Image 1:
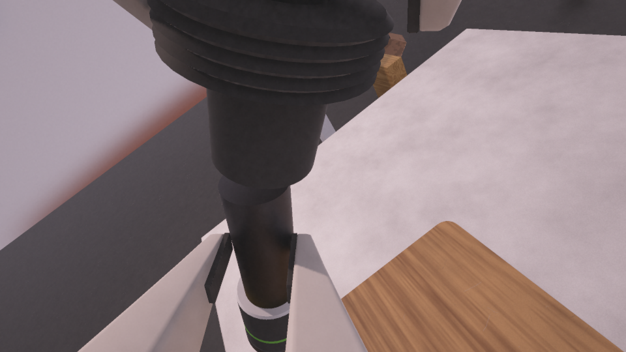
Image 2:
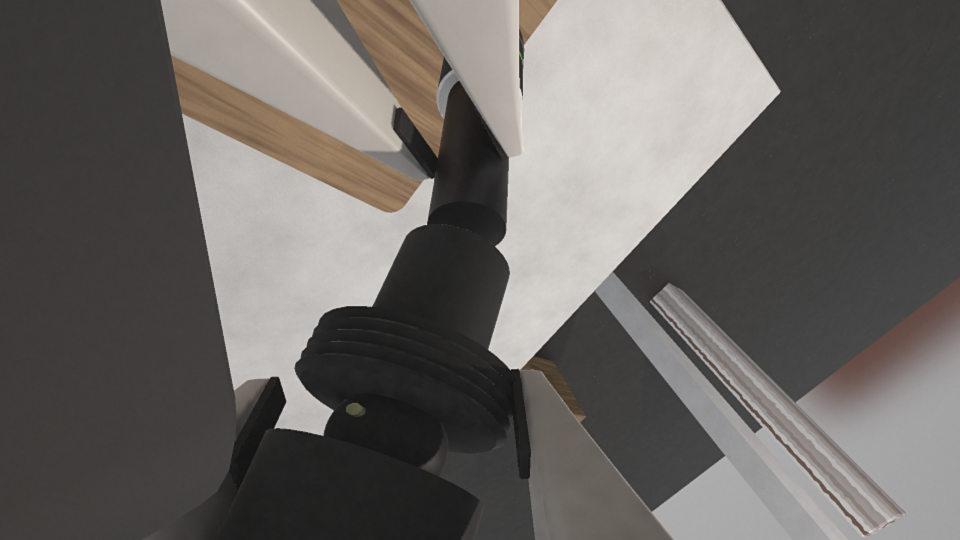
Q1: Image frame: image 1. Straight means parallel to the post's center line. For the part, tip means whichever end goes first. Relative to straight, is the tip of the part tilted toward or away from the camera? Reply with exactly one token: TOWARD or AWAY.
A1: AWAY

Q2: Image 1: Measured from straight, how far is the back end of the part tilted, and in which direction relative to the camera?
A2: 8°, toward the camera

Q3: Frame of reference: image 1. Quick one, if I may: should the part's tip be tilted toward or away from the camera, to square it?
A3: Toward

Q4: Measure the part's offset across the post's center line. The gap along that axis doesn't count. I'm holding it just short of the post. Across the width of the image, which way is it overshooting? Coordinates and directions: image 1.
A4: To the right.

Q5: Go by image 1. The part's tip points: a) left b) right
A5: a

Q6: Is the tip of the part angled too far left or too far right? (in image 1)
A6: Too far left

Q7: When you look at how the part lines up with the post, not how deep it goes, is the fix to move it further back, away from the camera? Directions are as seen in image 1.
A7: No
